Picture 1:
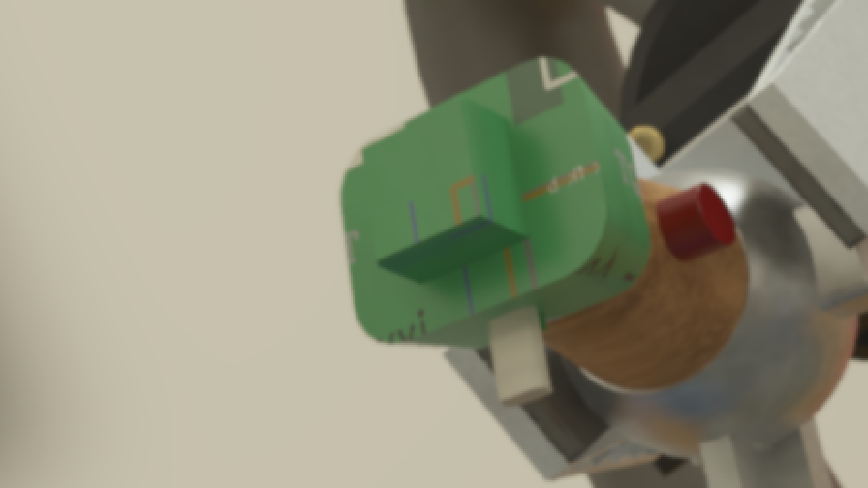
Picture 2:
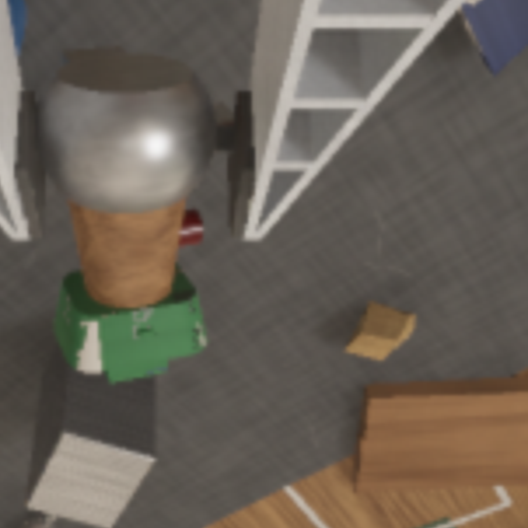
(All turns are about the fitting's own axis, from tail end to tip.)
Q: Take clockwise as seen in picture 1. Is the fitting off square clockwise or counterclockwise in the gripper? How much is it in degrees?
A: clockwise, 18°
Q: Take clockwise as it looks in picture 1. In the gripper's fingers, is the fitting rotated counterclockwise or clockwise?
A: clockwise
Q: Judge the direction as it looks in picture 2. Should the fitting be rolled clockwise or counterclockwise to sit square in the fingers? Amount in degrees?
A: clockwise, 18°
